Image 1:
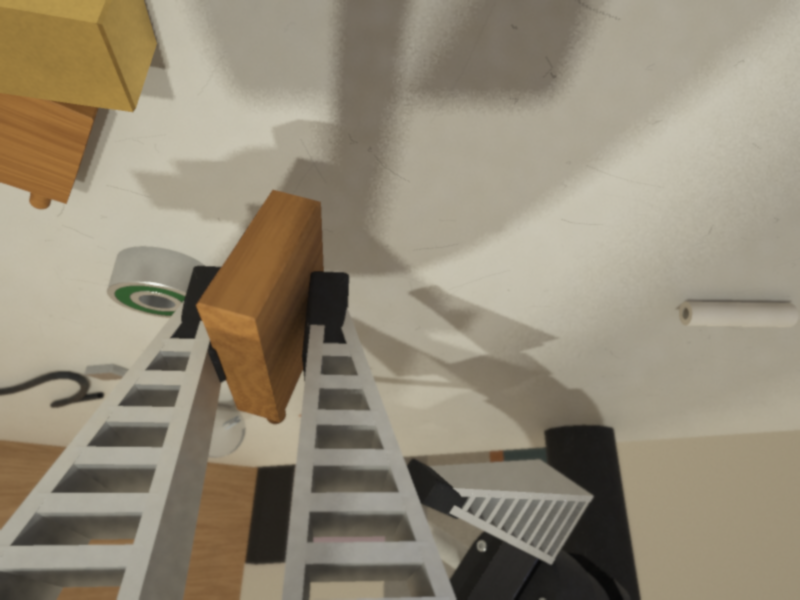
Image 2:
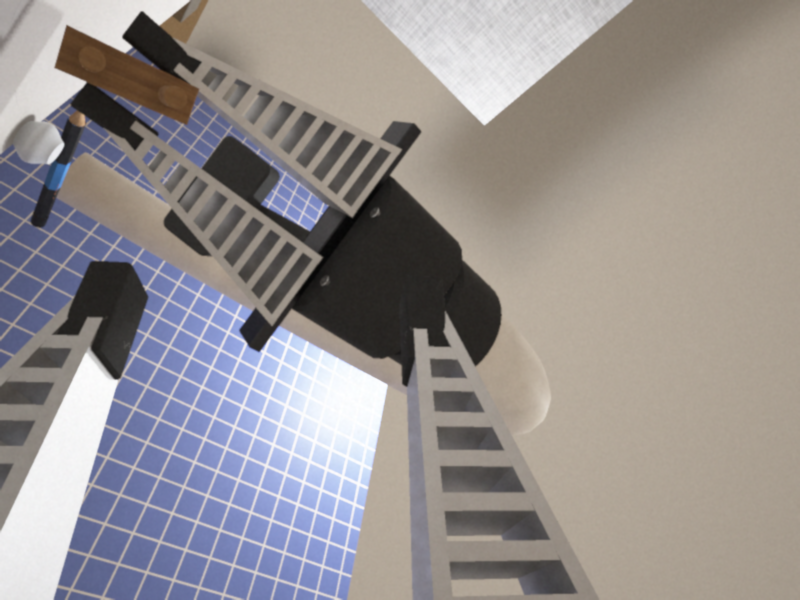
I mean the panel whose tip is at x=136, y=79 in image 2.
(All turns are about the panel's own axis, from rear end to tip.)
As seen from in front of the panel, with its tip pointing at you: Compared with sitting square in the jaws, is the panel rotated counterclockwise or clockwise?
counterclockwise
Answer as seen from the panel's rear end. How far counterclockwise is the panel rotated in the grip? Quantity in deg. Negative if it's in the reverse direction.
-16
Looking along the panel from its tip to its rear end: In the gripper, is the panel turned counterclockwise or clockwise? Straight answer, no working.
counterclockwise
